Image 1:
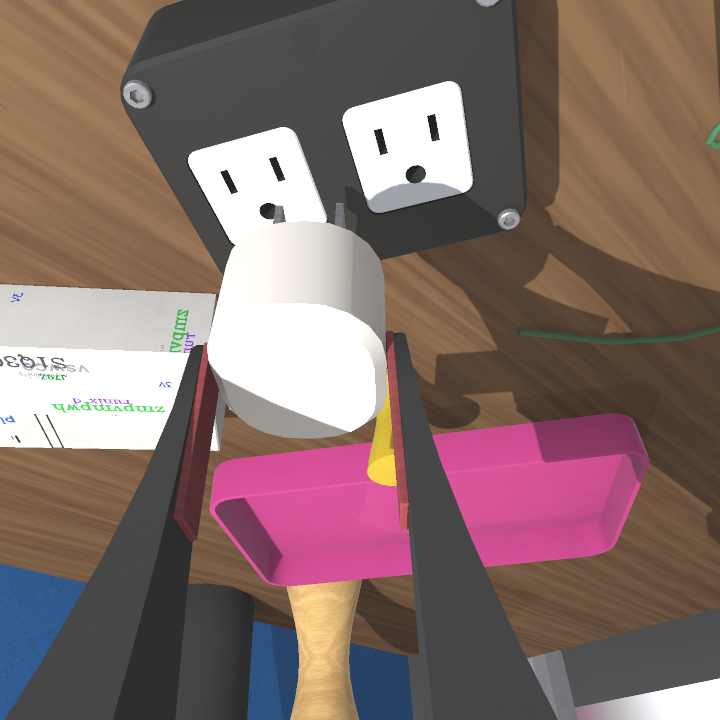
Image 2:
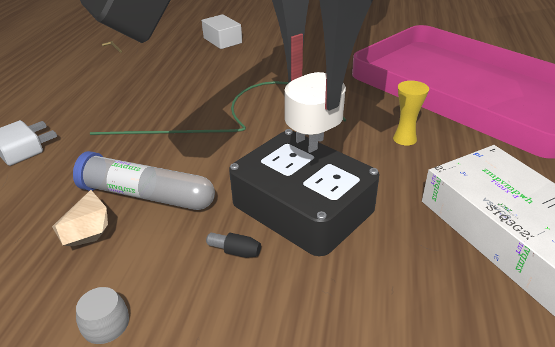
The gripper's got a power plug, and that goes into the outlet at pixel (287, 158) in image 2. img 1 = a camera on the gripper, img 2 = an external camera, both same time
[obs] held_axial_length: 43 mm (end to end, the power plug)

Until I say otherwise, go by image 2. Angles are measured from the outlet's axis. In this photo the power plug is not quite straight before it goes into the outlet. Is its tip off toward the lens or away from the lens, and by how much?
Away from the lens, 3°
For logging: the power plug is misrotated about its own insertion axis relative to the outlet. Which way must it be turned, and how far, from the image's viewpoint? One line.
counterclockwise 12 degrees
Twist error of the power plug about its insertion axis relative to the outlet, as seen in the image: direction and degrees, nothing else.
clockwise 12°
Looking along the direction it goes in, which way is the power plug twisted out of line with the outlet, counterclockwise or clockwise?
It's twisted 12° clockwise out of line.
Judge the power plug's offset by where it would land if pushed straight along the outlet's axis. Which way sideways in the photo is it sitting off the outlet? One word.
right
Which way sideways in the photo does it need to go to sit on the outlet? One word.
left
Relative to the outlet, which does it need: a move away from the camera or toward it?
away
